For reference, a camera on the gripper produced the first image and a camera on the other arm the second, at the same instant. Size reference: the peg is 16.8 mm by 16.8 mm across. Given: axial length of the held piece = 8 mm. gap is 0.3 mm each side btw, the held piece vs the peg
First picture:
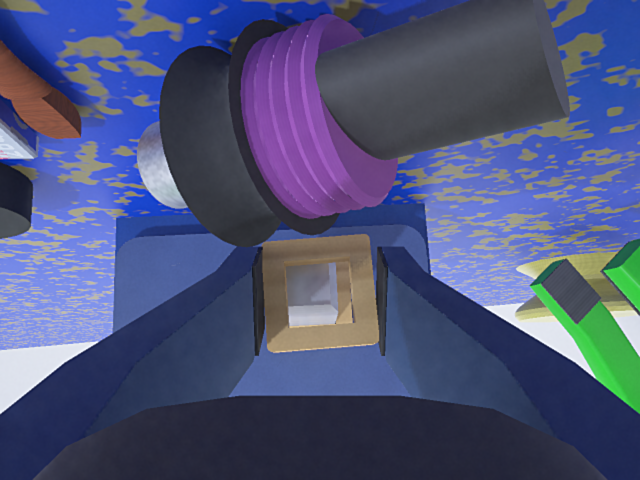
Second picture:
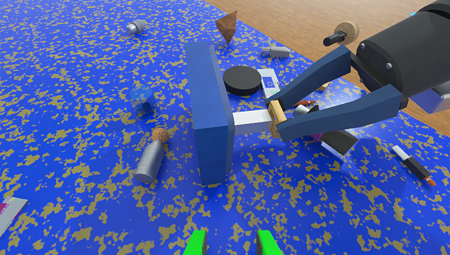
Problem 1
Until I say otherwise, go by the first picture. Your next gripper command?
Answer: Move the held piece 3.6 mm left and 3.6 mm up in the image. Then slide it straight on.
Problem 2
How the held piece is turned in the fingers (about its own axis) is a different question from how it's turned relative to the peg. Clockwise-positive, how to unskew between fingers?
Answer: +5°
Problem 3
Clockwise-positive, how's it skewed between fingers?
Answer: -5°
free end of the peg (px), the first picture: (306,282)
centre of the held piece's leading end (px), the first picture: (319,295)
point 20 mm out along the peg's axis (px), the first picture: (303,270)
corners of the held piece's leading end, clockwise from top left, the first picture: (263,247), (366,239), (377,344), (270,353)
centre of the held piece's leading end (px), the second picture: (271,119)
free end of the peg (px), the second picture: (269,119)
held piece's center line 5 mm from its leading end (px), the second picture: (276,119)
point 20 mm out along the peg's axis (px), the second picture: (287,117)
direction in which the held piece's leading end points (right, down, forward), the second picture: [-0.98, 0.12, -0.13]
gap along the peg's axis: 0.2 mm
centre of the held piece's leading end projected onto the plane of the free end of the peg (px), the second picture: (271,119)
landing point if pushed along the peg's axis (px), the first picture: (319,295)
